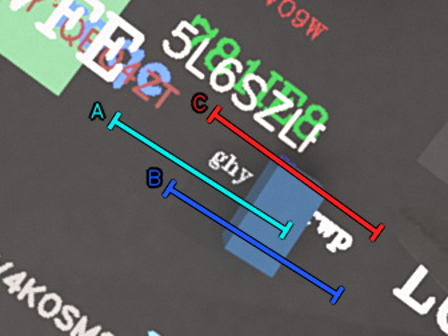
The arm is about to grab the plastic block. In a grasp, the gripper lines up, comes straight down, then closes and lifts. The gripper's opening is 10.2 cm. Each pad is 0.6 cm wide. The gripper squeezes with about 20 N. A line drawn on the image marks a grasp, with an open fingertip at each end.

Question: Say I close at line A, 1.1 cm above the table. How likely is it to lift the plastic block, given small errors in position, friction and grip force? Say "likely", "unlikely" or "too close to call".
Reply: unlikely
